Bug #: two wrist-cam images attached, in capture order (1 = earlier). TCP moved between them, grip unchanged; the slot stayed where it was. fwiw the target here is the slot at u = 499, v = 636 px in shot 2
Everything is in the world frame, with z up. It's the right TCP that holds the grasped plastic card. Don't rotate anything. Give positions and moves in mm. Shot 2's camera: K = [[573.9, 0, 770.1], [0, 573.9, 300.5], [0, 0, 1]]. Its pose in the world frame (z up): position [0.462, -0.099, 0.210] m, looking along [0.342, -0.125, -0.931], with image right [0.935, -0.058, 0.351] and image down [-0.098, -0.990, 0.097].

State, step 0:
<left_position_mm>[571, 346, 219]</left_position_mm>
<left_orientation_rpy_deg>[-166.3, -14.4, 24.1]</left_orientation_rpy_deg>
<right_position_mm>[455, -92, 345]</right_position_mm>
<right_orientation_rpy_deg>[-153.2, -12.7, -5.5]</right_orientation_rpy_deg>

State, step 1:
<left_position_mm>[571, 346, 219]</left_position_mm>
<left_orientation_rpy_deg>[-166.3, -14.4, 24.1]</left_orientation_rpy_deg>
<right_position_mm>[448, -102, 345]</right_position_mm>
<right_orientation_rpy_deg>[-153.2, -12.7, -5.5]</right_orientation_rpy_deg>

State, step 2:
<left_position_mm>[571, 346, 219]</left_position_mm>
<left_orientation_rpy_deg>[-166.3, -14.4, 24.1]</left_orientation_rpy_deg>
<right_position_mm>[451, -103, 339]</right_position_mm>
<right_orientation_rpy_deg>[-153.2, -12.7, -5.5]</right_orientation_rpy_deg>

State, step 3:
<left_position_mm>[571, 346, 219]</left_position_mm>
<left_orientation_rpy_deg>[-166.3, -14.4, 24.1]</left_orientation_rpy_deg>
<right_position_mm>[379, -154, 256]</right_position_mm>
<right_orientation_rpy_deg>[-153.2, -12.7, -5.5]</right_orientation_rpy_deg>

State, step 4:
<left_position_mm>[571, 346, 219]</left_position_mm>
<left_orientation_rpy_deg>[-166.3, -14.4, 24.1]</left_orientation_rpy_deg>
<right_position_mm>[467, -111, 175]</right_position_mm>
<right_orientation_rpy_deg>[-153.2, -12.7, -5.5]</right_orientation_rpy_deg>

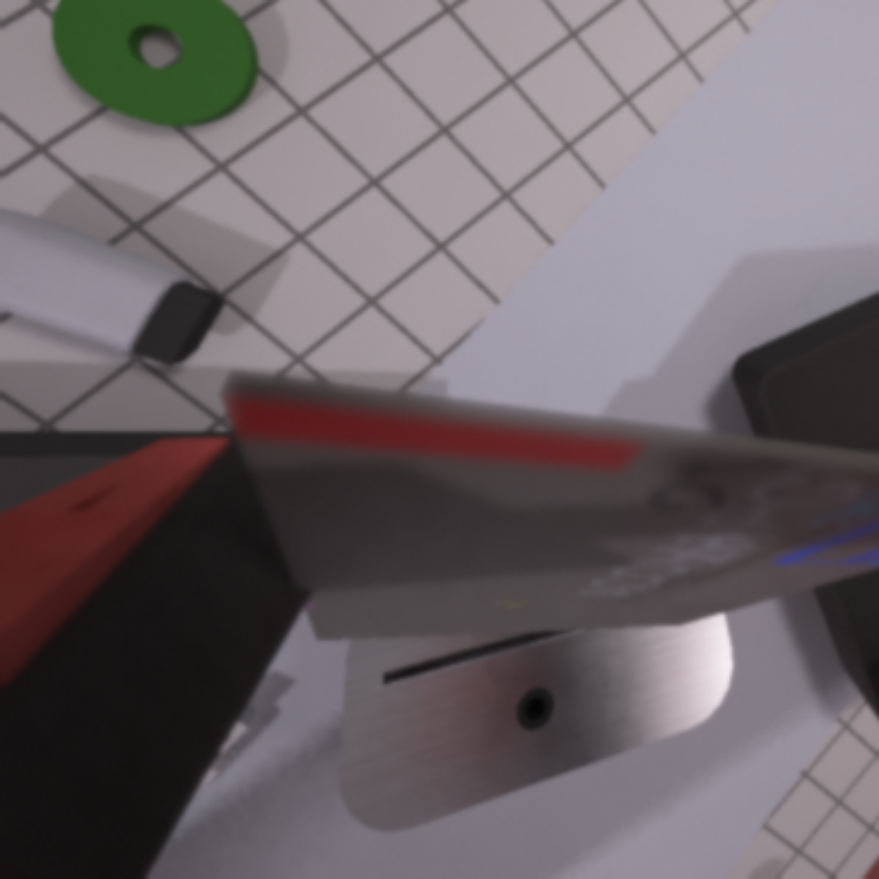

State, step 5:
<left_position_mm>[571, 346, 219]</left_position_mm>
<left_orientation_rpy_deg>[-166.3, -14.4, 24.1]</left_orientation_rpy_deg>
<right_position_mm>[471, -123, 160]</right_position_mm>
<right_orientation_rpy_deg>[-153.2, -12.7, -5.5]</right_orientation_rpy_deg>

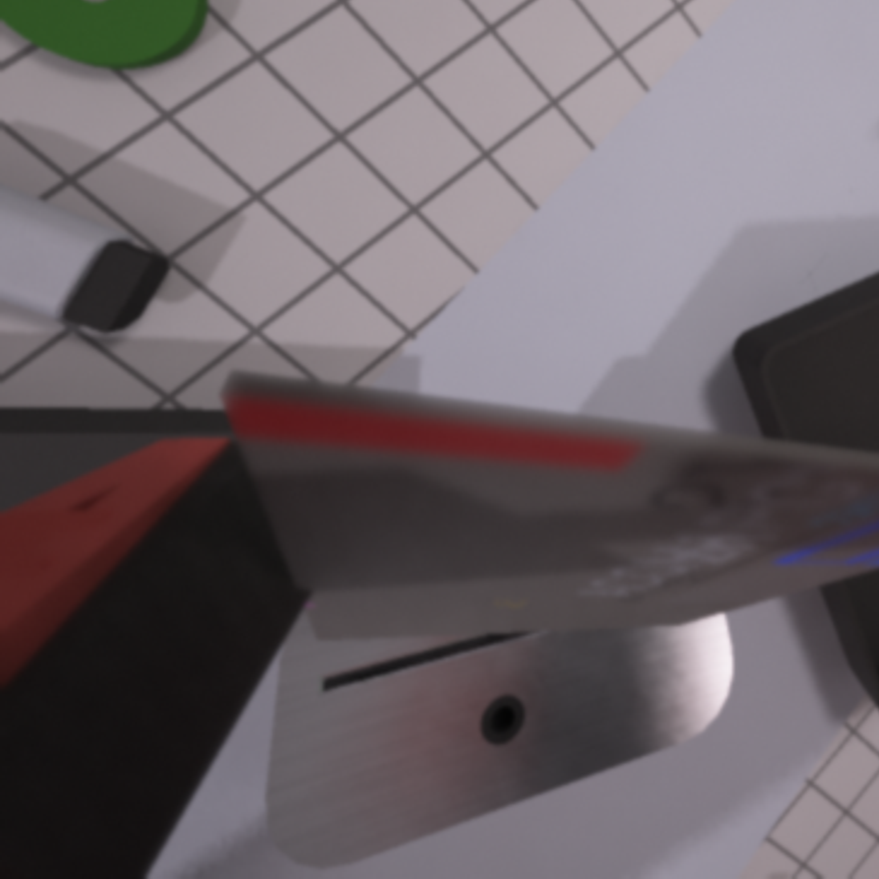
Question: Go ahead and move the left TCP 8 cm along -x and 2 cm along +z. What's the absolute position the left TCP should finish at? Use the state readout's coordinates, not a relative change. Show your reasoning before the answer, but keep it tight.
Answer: Now at [571, 346, 219]
Move by [-80, 0, 20]
x: 571 - 80 = 491
y: 346 + 0 = 346
z: 219 + 20 = 239
Answer: [491, 346, 239]
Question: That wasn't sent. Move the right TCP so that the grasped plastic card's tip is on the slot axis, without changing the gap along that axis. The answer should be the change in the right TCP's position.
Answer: [-6, 1, 0]
